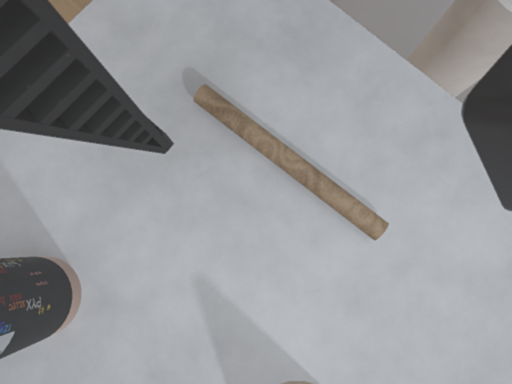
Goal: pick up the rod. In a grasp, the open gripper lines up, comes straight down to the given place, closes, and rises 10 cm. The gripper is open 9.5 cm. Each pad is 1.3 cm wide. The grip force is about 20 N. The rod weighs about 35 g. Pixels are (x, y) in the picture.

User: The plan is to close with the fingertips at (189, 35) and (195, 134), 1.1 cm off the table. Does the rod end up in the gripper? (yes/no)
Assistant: no
